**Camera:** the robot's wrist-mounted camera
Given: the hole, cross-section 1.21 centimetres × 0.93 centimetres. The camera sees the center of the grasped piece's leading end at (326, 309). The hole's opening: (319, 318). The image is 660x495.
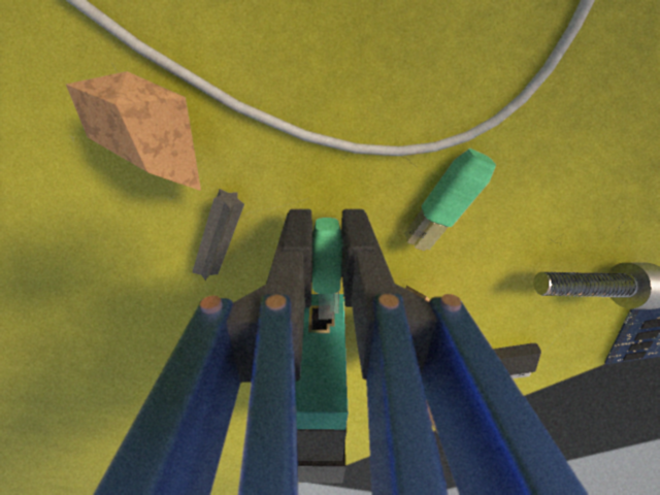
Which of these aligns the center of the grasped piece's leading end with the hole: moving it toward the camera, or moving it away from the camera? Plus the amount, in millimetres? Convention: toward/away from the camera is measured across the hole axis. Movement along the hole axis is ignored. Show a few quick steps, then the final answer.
Leading end at (326, 309), hole at (319, 318)
Gap along the axis ≈ 2.5 mm
Pushed straight in, it lands at (326, 313)
Its miss has a component of 5.5 px away from the camera
Scale that way ≈ 1.83 px/mm
Offset = 5.5 / 1.83 = 3.0 mm
So: Toward, 3.0 mm
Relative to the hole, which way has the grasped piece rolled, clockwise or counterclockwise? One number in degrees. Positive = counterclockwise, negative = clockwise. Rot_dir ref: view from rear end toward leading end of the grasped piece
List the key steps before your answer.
Across its leading end, its midline runs from (316, 310) to (335, 309)
Matched to the hole, that would run from (316, 309) to (335, 310)
So it's rolled about 2° counterclockwise
So: 2
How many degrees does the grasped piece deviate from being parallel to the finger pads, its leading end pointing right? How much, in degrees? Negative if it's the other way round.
0
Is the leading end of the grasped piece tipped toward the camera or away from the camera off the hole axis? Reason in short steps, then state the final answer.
Leading end at (326, 309)
30 mm back along its center line: (326, 254)
If it were straight, that would be at (327, 262)
The difference has a component of 8.8 px away from the camera
At about 1.76 px/mm, that's 8.8 / 1.76 = 5.0 mm
Its rear end leans asin(5.0 / 30) = 10° that way, so its leading end points toward the camera
So: Toward
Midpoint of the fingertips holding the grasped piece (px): (326, 236)
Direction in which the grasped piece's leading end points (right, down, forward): [-0.02, 0.85, 0.53]
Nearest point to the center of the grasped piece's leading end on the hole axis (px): (319, 315)
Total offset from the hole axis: 4.2 mm
